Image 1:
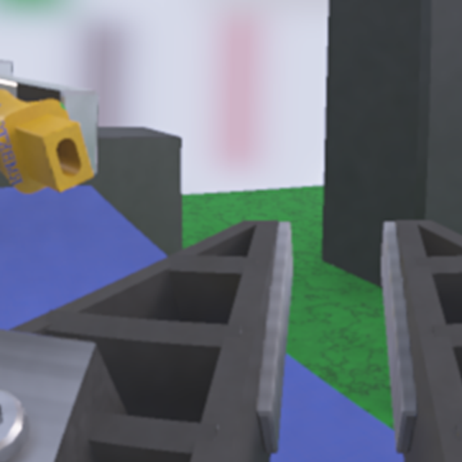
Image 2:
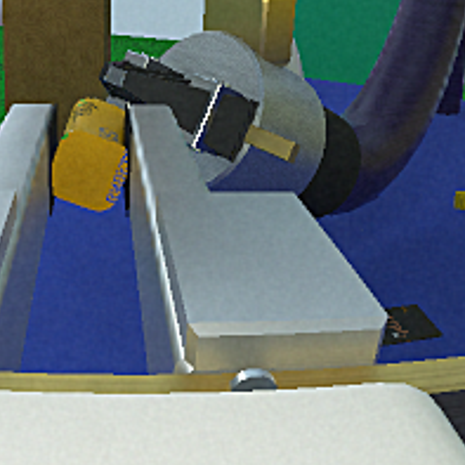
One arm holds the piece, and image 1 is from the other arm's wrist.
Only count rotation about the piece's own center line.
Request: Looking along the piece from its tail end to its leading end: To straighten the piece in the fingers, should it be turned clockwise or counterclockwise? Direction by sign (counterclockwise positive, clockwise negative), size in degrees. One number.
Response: 19
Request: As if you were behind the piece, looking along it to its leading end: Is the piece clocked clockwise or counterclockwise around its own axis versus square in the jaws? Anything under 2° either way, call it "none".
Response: Clockwise
